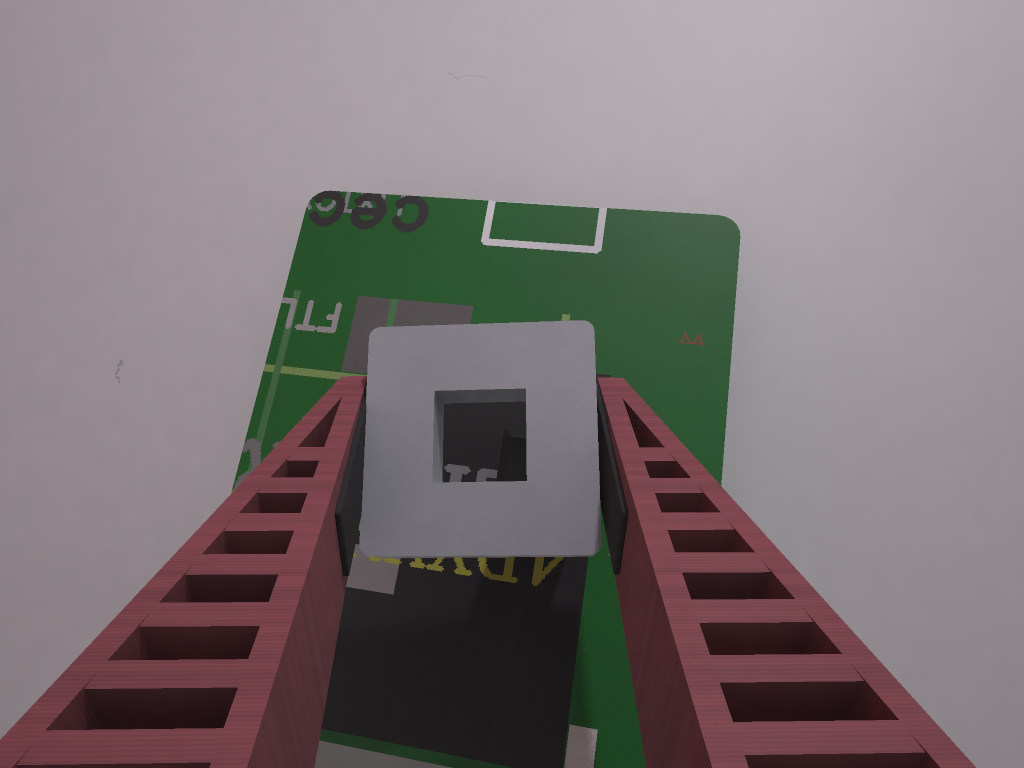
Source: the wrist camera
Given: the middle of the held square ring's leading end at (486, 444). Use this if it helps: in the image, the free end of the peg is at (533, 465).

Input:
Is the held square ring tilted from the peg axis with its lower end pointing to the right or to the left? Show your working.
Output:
Lower end at (486, 444)
10 mm back along its center line: (479, 434)
If it were straight, that would be at (476, 431)
The difference has a component of 3.3 px to the right
At about 5.81 px/mm, that's 3.3 / 5.81 = 0.6 mm
Its upper end leans asin(0.6 / 10) = 3° that way, so its lower end points to the left
=> Left

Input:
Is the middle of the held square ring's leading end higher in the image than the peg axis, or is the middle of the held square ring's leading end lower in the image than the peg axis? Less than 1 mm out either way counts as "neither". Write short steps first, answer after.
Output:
Lower end at (486, 444), peg at (533, 465)
Gap along the axis ≈ 6.9 mm
Pushed straight on, it lands at (492, 453)
Its miss has a component of 13.2 px toward the top of the picture
Scale that way ≈ 5.18 px/mm
Offset = 13.2 / 5.18 = 2.5 mm
=> Higher

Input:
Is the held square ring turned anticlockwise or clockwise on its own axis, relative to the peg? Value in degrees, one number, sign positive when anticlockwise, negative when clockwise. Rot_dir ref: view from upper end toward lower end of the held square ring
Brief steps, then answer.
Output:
Across its lower end, its midline runs from (378, 447) to (596, 442)
Matched to the peg, that would run from (380, 430) to (595, 459)
So it's rolled about 9° anticlockwise
=> 9

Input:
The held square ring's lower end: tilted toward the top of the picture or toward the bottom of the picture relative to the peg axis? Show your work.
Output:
Lower end at (486, 444)
10 mm back along its center line: (479, 434)
If it were straight, that would be at (476, 431)
The difference has a component of 3.0 px toward the bottom of the picture
At about 5.74 px/mm, that's 3.0 / 5.74 = 0.5 mm
Its upper end leans asin(0.5 / 10) = 3° that way, so its lower end points toward the top of the picture
=> Up

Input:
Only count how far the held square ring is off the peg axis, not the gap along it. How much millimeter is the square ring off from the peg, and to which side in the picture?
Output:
7.7 mm to the left

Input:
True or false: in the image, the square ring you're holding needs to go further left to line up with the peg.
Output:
False

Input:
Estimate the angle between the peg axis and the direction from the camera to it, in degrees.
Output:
13°

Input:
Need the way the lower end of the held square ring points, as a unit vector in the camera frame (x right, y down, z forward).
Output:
[0.09, 0.25, 0.96]
